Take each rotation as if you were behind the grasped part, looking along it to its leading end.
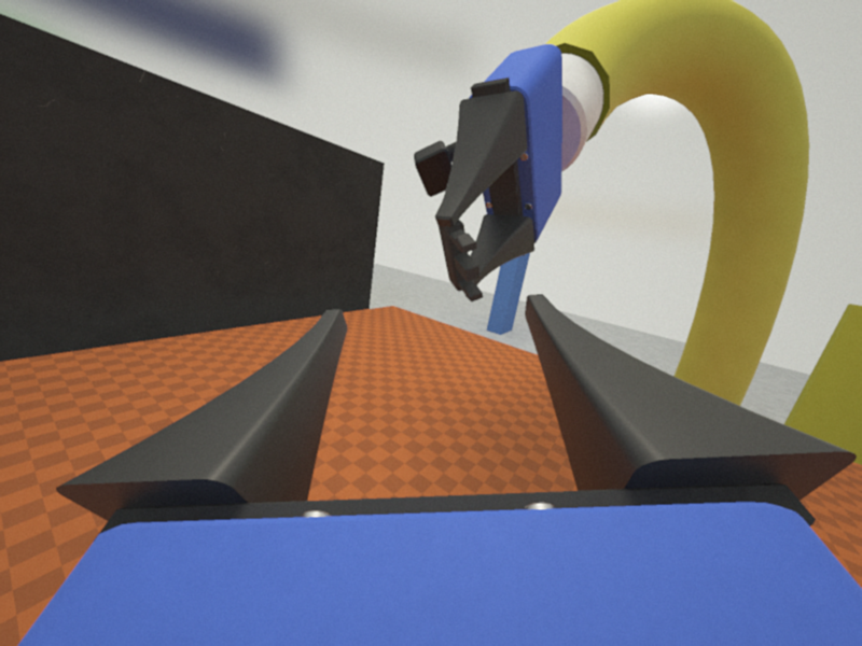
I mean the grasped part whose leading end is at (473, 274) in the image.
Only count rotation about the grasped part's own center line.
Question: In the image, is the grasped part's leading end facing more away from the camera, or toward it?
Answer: toward
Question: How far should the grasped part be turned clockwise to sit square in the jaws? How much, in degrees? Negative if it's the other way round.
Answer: 9
